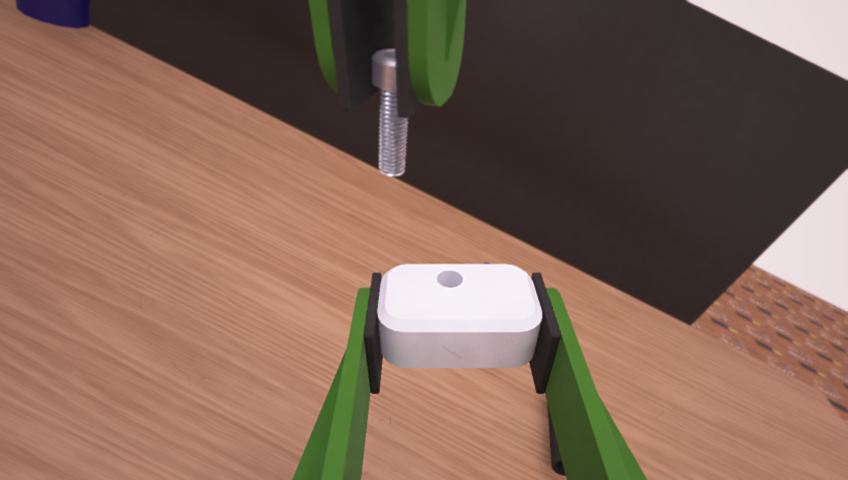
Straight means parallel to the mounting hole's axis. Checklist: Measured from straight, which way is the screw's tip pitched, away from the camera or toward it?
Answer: The tip is pitched 3.4° away from the camera.
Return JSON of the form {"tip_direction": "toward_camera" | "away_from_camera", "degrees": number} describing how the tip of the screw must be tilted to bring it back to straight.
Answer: {"tip_direction": "toward_camera", "degrees": 3.4}
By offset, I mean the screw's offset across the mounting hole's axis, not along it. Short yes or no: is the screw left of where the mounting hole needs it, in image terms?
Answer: Yes
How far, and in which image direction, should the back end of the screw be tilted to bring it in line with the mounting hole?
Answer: 4.6° to the left
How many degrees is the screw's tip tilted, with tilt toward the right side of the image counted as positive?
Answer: -4.6°
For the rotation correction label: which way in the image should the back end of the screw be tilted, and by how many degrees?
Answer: Left, 4.6°
